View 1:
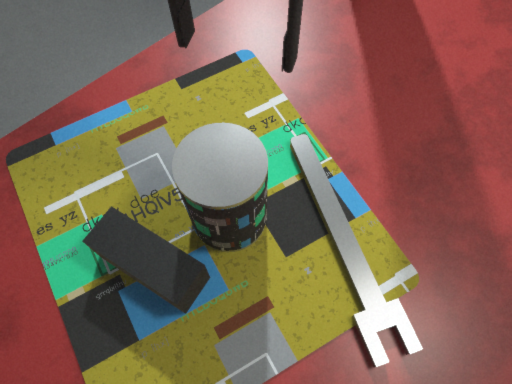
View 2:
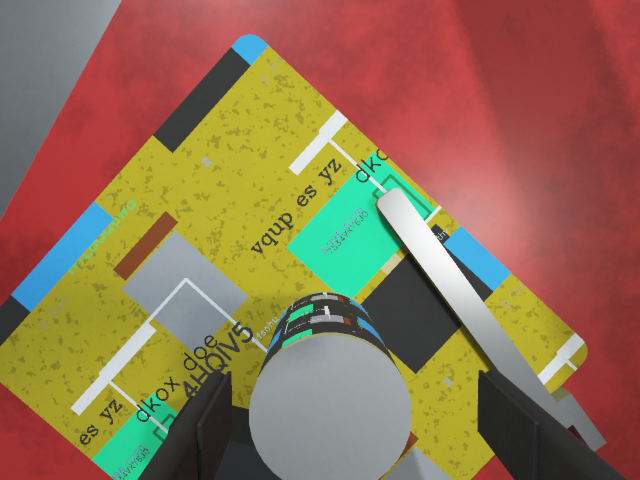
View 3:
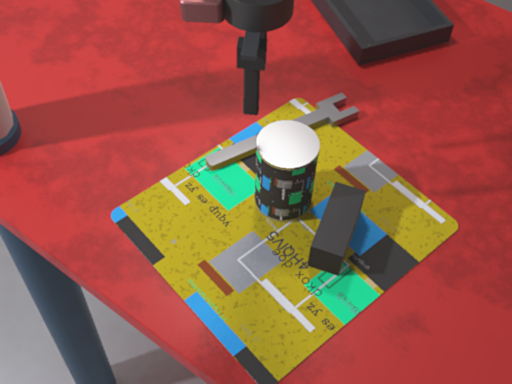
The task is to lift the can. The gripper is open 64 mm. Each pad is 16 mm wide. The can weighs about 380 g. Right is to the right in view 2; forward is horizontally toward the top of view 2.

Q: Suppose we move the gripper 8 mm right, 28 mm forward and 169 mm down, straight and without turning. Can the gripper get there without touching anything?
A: Yes

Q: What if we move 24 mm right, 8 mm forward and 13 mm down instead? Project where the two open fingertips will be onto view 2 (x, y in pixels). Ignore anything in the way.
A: [324, 353] and [543, 352]
